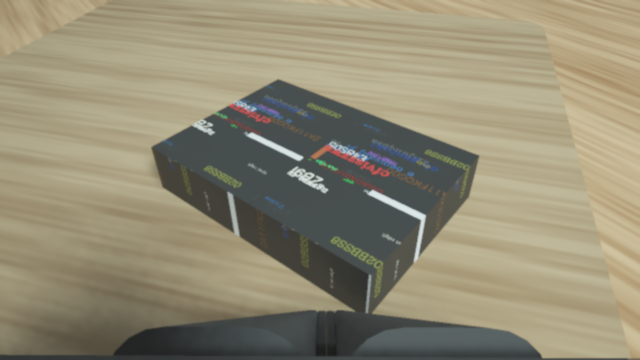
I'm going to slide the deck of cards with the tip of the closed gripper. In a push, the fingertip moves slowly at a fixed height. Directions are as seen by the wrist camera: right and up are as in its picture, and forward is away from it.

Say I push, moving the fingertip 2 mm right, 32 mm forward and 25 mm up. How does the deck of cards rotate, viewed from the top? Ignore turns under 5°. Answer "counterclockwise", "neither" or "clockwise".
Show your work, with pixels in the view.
The push goes from [326, 340] to [332, 228].
In the view, it goes mostly up.
The center of mass is at [312, 172]. Projected to the push's height, it's at [313, 176].
The push's line passes right of the center of mass.
Pushing up, right of the center of mass, turns it counterclockwise.
Answer: counterclockwise
